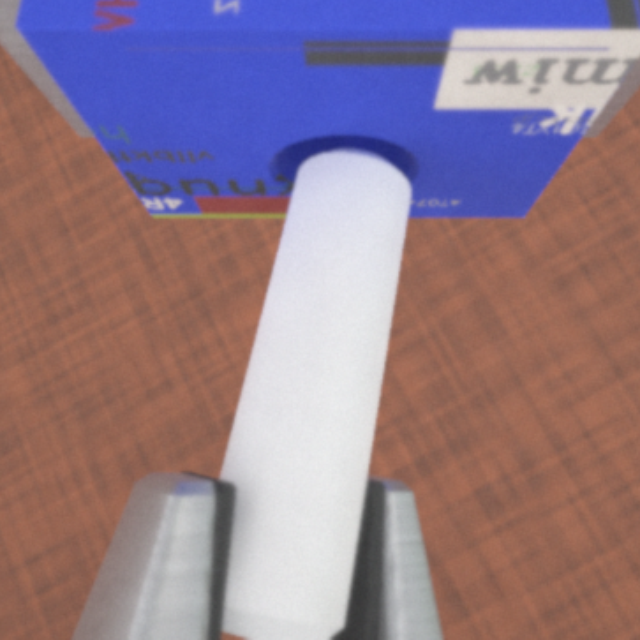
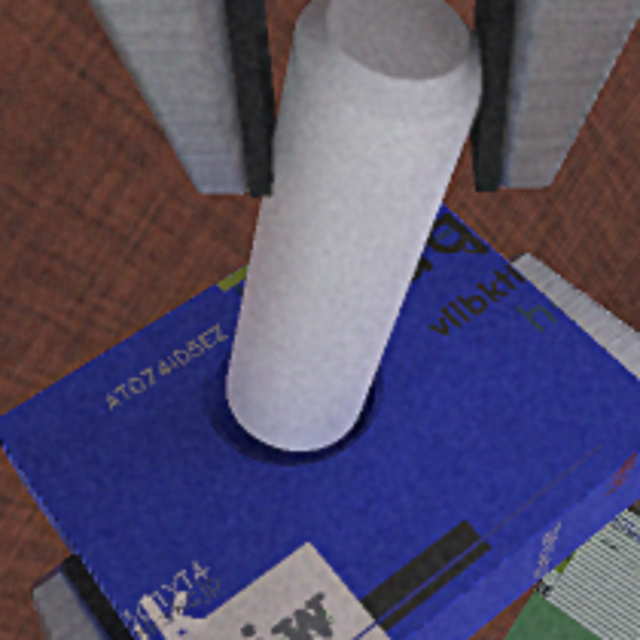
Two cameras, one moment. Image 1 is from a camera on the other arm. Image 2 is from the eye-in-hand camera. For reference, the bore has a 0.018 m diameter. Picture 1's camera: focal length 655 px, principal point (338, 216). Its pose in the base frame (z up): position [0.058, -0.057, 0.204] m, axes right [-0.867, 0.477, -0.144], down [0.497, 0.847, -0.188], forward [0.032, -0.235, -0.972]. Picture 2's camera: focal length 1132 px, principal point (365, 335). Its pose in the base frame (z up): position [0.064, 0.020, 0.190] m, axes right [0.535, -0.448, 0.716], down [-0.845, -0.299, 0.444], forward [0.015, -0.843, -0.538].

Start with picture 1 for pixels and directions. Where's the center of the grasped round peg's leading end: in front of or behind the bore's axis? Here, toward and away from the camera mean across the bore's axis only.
In front

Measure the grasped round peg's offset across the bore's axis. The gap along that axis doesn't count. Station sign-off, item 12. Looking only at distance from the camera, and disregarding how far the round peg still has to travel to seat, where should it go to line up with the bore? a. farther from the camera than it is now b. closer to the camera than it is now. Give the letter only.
a

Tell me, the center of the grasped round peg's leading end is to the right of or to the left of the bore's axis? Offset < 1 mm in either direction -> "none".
Right

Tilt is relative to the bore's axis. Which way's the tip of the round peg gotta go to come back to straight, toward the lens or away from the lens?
Toward

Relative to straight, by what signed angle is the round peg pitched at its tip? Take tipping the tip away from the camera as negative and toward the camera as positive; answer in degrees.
-7°

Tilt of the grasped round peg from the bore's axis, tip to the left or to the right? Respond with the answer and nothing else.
Right

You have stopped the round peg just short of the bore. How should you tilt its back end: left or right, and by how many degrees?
Right, 10°
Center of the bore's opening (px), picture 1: (343, 171)
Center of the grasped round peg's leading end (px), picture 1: (356, 173)
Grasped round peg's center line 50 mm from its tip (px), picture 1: (264, 623)
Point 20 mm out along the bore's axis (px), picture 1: (344, 320)
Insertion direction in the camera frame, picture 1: [0.00, -0.93, 0.37]
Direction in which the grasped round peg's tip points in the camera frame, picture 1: [0.18, -0.86, 0.47]
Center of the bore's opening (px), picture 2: (293, 385)
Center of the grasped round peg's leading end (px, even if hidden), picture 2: (292, 400)
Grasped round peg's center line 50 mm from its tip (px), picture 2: (396, 38)
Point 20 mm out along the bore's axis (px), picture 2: (277, 274)
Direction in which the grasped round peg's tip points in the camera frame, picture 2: [-0.20, 0.57, 0.80]
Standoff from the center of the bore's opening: 1.3 mm
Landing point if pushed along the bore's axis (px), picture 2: (292, 406)
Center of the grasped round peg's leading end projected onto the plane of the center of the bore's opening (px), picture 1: (356, 163)
